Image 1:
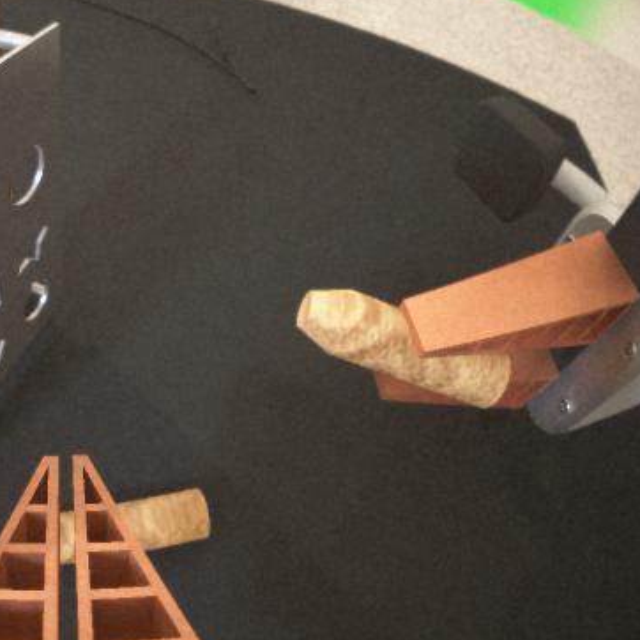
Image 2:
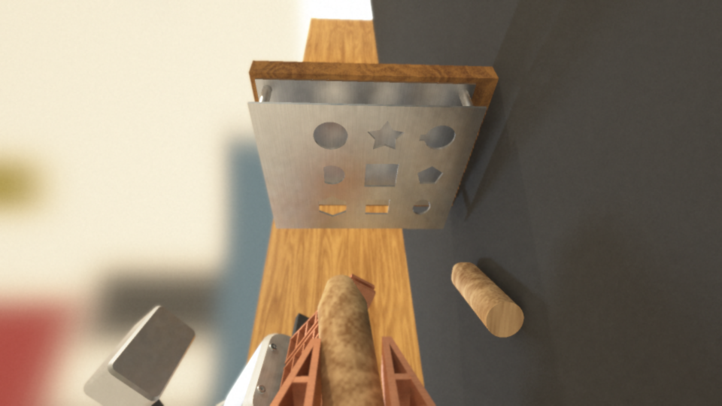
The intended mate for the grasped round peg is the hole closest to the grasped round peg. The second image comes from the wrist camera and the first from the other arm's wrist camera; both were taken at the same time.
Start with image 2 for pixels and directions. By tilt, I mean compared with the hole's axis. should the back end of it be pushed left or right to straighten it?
left
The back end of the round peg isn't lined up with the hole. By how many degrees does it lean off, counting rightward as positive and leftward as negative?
+6°
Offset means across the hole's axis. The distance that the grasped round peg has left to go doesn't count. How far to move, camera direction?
2 mm toward the camera.
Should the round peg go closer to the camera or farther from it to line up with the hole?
Closer
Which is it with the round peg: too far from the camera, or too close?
Too far from the camera, 2 mm.
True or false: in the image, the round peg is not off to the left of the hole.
True
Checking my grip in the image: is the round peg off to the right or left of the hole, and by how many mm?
Right, 6 mm
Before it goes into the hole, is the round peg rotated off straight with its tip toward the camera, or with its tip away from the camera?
It's rotated with its tip away from the camera.
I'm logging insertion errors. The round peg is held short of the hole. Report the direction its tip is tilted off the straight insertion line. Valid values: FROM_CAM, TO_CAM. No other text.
FROM_CAM
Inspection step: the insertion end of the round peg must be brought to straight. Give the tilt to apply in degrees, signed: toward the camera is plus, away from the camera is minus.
9°
